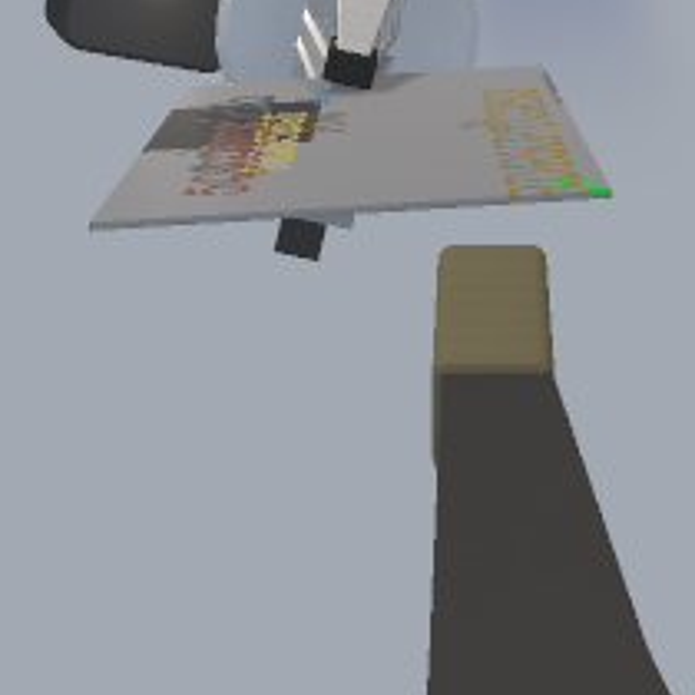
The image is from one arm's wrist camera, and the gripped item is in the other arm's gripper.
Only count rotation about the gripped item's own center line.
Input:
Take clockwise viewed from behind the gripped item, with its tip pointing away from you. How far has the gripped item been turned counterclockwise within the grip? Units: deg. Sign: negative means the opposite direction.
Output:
-17

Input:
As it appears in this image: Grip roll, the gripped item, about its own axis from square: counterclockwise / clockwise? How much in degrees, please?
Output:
17 deg counterclockwise
